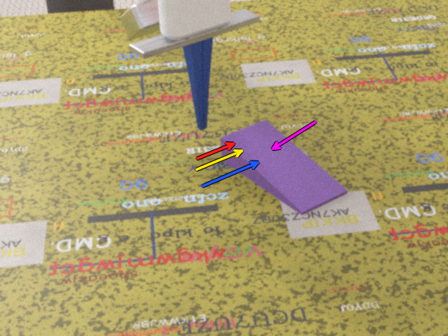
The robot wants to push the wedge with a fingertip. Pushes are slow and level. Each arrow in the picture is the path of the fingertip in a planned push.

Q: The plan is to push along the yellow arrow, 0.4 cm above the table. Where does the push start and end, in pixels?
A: From [196, 169] to [241, 150]

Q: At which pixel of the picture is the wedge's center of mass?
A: [272, 161]

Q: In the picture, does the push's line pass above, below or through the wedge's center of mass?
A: Above it

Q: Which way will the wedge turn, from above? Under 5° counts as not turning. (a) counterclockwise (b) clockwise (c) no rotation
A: b
